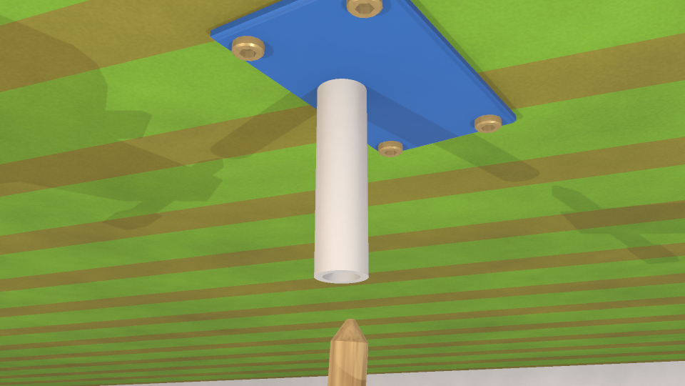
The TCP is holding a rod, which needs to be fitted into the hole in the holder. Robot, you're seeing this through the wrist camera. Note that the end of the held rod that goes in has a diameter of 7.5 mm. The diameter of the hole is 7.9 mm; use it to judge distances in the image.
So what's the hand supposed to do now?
Tilt the rod's rear end 4° to the right and 7° toward the viewer, pivoting on its tip. Shift the rod 2.0 mm to the left and 2.4 mm away from the viewer. Then slide it straight in.

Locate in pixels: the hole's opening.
(341, 277)

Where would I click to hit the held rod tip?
(350, 319)

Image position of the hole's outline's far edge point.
(341, 281)

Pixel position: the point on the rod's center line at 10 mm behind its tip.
(347, 370)

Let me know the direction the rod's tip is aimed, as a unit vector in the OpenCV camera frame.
[0.07, -0.97, 0.24]

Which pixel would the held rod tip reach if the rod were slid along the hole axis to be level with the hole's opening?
(350, 274)

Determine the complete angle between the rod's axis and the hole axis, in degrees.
8
